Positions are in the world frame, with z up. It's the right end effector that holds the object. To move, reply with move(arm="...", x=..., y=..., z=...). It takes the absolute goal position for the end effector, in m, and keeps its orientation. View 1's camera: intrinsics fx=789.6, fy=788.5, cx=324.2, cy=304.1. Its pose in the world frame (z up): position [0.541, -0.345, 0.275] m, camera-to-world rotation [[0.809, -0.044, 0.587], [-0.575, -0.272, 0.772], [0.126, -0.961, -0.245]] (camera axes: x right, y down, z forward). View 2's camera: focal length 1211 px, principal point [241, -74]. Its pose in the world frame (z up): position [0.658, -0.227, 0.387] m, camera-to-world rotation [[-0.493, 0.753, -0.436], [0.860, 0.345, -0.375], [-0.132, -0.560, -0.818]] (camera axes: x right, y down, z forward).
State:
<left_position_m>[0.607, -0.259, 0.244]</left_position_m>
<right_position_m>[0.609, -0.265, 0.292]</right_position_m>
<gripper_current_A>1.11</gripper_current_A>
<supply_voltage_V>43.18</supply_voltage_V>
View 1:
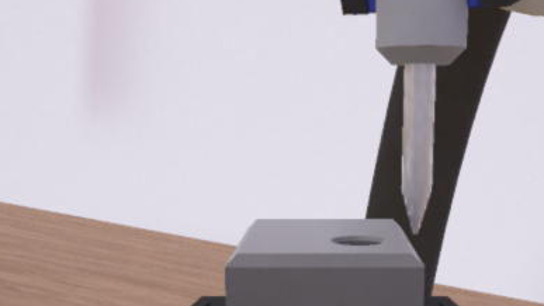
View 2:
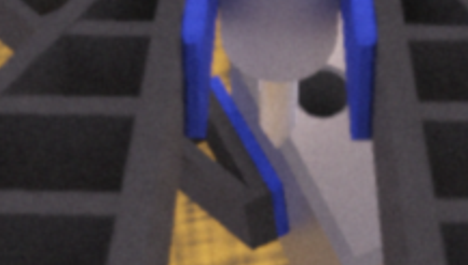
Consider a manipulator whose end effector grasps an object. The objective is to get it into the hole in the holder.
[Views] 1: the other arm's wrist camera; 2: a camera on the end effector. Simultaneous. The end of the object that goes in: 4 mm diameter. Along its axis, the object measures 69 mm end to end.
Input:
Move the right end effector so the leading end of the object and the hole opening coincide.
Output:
move(arm="right", x=0.600, y=-0.264, z=0.291)

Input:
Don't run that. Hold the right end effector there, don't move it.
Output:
move(arm="right", x=0.609, y=-0.265, z=0.292)
